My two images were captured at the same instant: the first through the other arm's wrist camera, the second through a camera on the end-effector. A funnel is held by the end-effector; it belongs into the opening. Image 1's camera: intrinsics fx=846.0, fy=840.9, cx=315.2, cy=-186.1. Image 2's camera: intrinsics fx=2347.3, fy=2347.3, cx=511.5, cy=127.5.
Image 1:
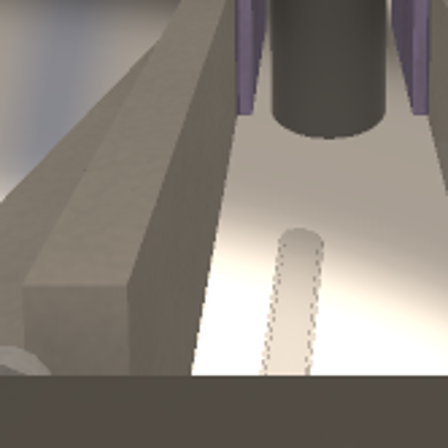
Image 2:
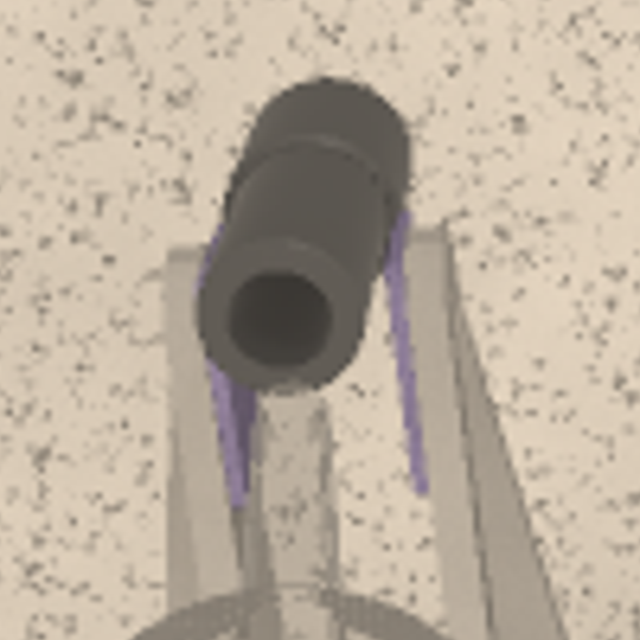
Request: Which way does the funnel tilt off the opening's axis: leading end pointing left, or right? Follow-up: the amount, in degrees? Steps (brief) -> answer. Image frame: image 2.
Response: Leading end at x=293, y=415
30 mm back along its center line: x=290, y=572
If it were straight, that would be at x=251, y=568
The difference has a component of 39.0 px right
At about 11.39 px/mm, that's 39.0 / 11.39 = 3.4 mm
Its back end leans asin(3.4 / 30) = 7° that way, so its leading end points left
=> left, 7°
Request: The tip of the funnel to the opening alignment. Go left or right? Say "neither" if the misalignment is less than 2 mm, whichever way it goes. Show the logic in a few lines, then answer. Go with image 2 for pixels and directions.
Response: Leading end at x=293, y=415, opening at x=279, y=320
Gap along the axis ≈ 23.8 mm
Pushed straight in, it lands at x=319, y=317
Its miss has a component of 37.8 px right
Scale that way ≈ 9.15 px/mm
Offset = 37.8 / 9.15 = 4.1 mm
=> left
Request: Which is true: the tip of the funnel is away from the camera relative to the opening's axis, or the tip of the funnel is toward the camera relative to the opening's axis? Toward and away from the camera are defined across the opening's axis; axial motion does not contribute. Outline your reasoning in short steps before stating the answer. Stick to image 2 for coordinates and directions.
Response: Image 2: leading end at x=293, y=415, opening at x=279, y=320
Image 1: leading end at x=301, y=241, opening at x=328, y=110
Let g be the gap along the axis, d the offset away from image 2's camera, and s the offset to the right in image 2
s ≈ 4.1 mm
In image 2 it looks 8.7 mm out along the axis: 0.43 g + 0.9 d - 0.02 s = 8.7
In image 1 it looks 21.1 mm out along the axis: 0.88 g + 0.43 d + 0.19 s = 21.1
Solving: g = 23.9 mm, d = -1.7 mm
=> toward
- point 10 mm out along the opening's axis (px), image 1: x=328, y=166
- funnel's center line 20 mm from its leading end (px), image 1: x=288, y=348
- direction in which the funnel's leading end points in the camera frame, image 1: [0.11, -0.99, -0.12]
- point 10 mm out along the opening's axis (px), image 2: x=267, y=358
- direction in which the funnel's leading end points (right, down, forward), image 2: [-0.08, -0.34, 0.94]
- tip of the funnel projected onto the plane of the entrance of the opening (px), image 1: x=301, y=110
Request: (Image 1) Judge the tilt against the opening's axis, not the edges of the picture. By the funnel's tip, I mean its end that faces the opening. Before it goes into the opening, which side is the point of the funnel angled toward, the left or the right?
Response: It's angled toward the right.
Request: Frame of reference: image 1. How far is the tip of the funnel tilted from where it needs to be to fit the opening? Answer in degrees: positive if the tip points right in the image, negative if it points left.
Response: +7°
